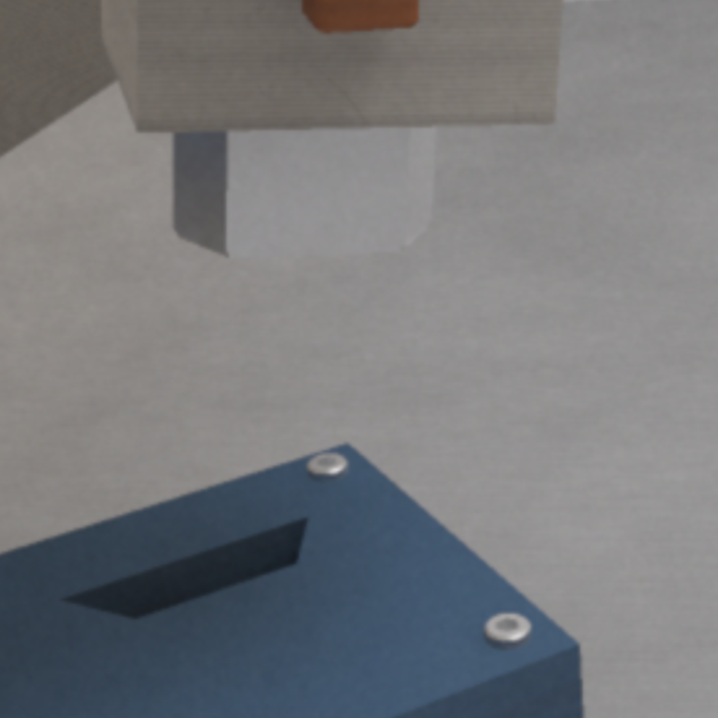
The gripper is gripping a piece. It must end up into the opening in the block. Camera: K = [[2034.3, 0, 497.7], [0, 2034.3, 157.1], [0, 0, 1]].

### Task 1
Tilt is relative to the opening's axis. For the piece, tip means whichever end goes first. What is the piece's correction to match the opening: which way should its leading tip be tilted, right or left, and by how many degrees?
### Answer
Right, 7.0 degrees
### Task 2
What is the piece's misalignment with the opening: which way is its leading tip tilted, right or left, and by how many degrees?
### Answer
Left, 7.0 degrees
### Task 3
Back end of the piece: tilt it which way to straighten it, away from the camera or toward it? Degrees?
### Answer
Toward the camera, 2.4°
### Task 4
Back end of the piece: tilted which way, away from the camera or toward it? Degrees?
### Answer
Away from the camera, 2.4°
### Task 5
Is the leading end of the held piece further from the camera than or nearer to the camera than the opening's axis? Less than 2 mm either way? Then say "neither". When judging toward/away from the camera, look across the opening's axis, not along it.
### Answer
Nearer
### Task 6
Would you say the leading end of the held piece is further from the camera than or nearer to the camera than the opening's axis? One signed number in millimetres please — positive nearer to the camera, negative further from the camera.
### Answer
8
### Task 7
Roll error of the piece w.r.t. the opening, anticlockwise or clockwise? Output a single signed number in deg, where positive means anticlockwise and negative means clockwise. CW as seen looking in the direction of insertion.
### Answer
-14.9
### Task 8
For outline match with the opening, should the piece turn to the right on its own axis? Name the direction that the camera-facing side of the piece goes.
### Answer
Yes
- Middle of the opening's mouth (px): (202, 573)
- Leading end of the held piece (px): (310, 244)
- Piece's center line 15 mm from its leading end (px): (314, 103)
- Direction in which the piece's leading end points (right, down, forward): [-0.06, 0.96, 0.29]
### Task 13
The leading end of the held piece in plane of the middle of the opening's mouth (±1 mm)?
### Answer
No
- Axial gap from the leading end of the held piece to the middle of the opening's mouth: 41 mm
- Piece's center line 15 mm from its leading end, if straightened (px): (296, 106)
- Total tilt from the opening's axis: 7.4°
